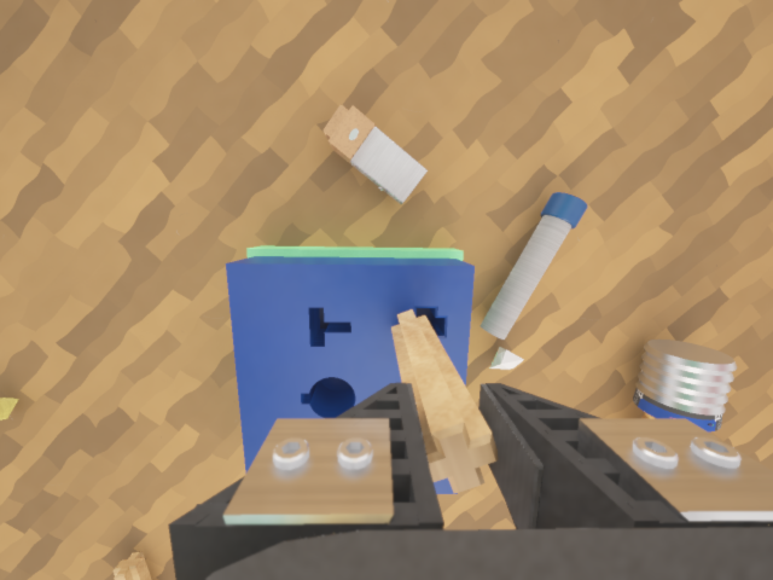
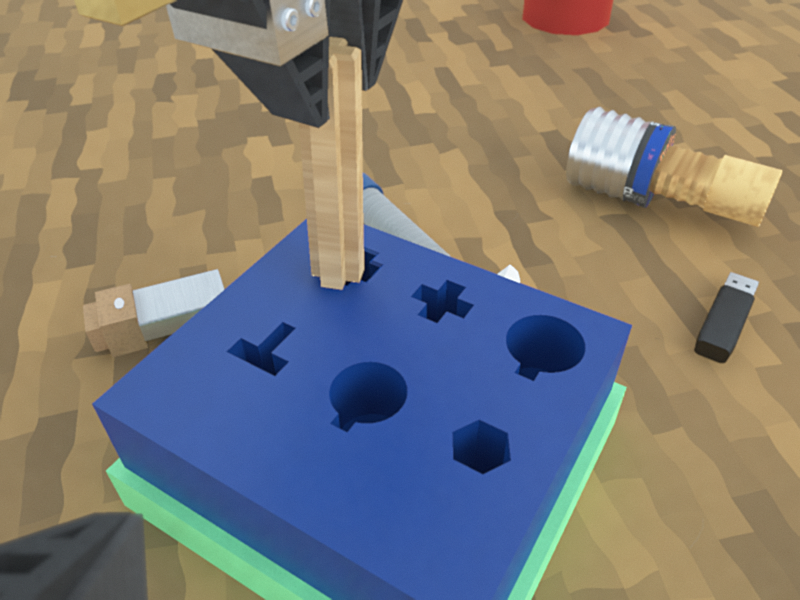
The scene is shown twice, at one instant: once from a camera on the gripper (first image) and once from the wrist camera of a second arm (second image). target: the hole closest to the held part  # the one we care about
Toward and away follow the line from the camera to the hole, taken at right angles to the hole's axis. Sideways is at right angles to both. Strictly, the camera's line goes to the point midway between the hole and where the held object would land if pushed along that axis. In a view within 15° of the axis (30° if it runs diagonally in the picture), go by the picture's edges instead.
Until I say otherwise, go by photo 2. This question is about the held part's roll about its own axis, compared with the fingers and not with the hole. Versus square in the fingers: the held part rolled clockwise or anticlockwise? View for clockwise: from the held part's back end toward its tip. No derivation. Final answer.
Anticlockwise
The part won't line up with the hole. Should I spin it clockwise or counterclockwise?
Spin it 20.7° clockwise.
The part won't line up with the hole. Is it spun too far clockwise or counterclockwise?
It's spun 20.7° too far counterclockwise.
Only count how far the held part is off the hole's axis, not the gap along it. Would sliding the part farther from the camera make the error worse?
No
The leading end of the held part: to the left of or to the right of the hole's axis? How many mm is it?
Left, 4.6 mm
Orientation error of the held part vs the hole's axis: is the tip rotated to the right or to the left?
Left
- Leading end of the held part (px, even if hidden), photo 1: [410, 327]
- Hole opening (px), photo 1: [425, 327]
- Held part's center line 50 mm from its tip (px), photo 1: [432, 388]
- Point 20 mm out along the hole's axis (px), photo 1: [433, 344]
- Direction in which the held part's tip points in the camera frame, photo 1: [-0.06, -0.24, 0.97]
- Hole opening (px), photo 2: [350, 263]
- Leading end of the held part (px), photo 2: [338, 274]
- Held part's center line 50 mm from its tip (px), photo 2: [331, 142]
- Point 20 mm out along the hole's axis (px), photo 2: [347, 216]
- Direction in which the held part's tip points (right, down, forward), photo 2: [-0.03, 0.72, 0.69]
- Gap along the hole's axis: 0.4 mm
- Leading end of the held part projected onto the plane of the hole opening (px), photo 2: [338, 275]
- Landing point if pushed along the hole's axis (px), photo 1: [410, 326]
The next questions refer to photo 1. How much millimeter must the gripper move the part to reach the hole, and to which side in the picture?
6.4 mm to the right
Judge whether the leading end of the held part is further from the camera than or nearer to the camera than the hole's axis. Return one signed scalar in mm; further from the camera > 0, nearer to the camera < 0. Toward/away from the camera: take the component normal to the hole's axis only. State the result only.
-3.1
